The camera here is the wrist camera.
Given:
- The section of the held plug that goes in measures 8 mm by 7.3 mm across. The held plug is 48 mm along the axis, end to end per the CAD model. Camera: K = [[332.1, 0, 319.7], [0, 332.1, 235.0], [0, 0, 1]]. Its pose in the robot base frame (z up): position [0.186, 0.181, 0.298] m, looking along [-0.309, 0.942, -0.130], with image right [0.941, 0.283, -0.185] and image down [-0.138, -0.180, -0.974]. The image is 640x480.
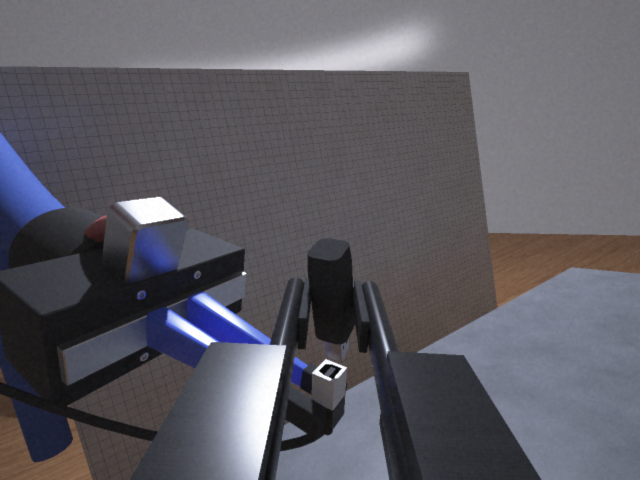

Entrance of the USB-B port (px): (329, 370)
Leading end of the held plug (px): (337, 352)
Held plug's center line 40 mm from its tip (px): (330, 269)
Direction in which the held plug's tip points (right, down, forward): [0.08, 0.88, 0.47]
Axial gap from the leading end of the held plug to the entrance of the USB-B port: 8.5 mm
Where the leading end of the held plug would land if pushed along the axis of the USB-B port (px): (336, 370)
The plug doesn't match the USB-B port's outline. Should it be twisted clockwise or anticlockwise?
clockwise
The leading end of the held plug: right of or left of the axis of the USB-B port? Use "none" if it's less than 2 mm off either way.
Right
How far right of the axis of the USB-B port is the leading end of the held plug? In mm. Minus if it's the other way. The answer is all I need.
2.7
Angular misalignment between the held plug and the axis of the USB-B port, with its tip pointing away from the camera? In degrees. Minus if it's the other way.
14
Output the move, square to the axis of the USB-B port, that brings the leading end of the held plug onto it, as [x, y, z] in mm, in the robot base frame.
[-2.5, -0.8, 0.6]
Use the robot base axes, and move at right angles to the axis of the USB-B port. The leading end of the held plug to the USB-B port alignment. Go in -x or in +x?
-x
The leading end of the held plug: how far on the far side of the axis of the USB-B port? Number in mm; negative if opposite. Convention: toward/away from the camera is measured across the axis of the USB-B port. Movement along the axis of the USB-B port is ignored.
0.2
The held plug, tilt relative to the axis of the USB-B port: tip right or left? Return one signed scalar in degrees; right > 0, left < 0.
5
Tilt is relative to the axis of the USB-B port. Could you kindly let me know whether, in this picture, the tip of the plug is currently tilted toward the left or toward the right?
The tip is tilted toward the right.
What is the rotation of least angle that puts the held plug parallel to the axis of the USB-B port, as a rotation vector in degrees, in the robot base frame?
[-14, 2, 4]
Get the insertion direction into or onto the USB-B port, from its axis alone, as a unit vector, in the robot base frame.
[-0.24, 0.06, -0.97]
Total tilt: 15°
